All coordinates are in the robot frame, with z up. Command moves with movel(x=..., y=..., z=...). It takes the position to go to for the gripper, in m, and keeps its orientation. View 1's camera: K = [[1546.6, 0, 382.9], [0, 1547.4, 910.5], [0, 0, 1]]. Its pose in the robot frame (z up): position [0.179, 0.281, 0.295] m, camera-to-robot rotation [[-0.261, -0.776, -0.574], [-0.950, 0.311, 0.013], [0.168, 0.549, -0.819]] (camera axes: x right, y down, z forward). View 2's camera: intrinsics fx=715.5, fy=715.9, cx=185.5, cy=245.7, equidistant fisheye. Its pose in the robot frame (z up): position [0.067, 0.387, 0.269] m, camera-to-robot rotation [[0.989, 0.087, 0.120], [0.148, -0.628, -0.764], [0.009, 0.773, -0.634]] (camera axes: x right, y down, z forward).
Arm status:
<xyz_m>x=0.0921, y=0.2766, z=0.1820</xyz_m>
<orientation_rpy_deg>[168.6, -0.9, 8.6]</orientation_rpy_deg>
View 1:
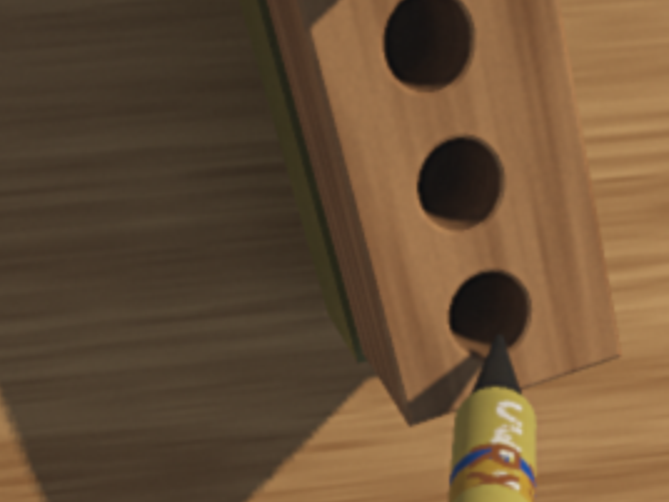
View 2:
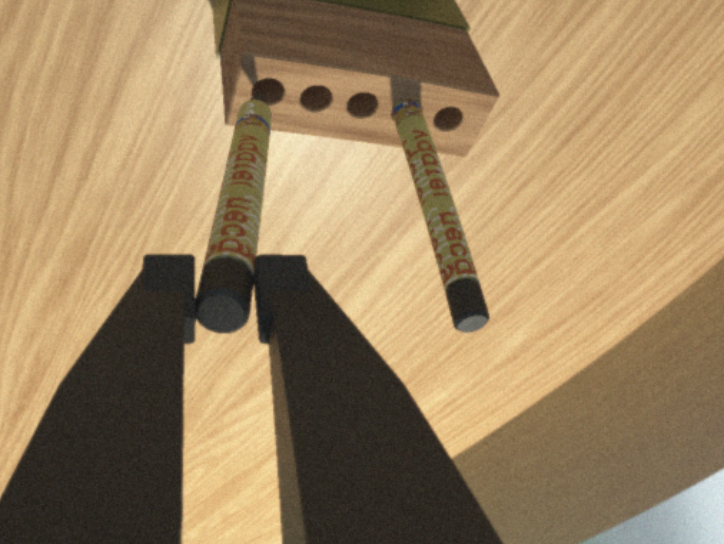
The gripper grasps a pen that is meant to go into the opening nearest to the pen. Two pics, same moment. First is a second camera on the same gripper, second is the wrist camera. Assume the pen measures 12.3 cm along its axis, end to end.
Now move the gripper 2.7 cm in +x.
movel(x=0.1191, y=0.2766, z=0.1820)
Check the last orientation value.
[168.6, -0.9, 8.6]
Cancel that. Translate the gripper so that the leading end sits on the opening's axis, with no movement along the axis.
movel(x=0.0953, y=0.2773, z=0.1820)
